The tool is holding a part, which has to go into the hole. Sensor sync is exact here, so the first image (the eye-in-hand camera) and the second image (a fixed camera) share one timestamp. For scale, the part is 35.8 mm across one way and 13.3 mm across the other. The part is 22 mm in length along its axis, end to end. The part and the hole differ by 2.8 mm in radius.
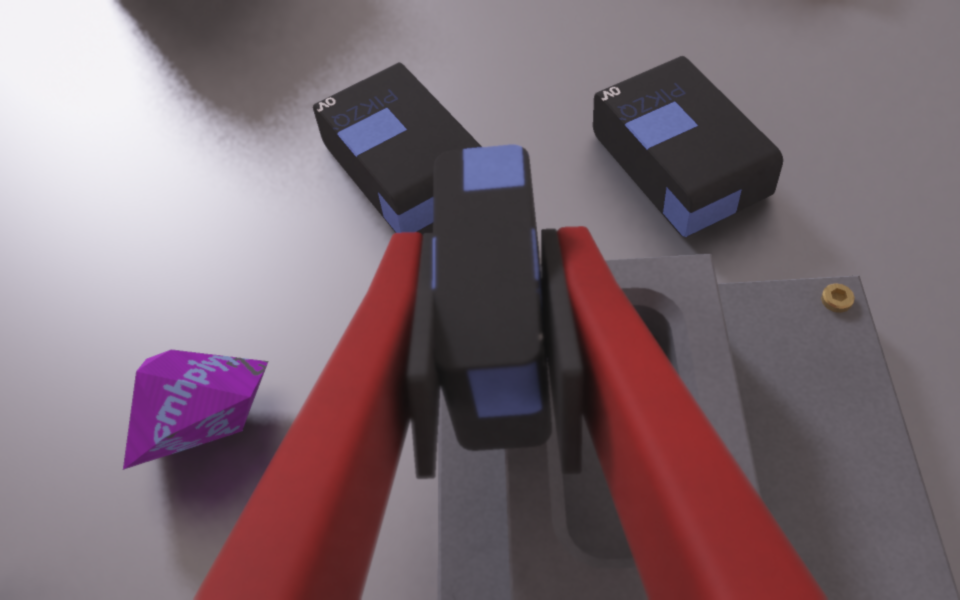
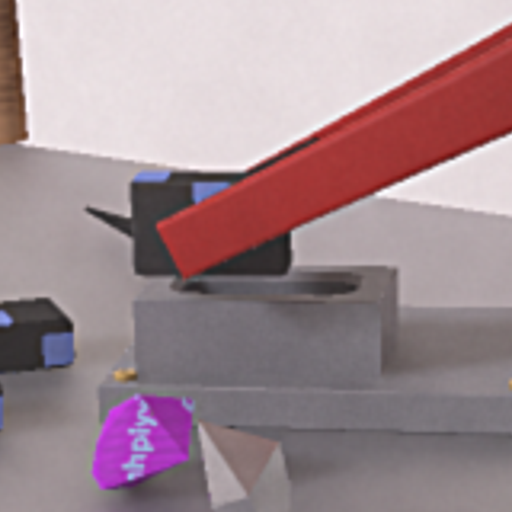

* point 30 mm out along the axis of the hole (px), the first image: (636, 299)

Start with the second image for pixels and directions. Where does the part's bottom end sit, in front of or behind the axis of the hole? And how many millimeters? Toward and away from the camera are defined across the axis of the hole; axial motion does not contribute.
15 mm in front

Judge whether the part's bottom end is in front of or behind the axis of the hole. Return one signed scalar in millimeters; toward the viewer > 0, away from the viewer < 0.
15
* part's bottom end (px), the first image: (500, 338)
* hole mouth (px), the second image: (266, 282)
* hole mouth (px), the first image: (622, 415)
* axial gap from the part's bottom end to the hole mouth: 8 mm

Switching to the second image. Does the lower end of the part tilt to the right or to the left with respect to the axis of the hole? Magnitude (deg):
0.6 degrees right
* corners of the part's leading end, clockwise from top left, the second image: (143, 260), (294, 261), (285, 277), (131, 276)
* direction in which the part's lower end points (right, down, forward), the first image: [0.11, 0.57, 0.81]
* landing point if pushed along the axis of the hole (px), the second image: (213, 300)
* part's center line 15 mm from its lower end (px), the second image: (210, 206)
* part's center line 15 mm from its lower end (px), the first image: (489, 279)

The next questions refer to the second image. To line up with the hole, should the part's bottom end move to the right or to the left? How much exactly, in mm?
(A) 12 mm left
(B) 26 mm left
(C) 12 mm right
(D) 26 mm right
C

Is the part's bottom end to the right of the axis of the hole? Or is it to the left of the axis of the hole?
left
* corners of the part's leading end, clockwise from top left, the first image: (454, 246), (538, 239), (553, 446), (456, 453)
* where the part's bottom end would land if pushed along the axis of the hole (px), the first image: (502, 365)

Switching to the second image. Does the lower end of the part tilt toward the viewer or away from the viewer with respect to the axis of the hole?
away

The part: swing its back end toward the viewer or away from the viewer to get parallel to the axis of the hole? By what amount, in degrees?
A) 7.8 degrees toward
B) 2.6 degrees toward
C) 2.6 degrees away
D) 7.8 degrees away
C
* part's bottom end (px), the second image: (213, 268)
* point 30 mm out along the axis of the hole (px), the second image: (264, 159)
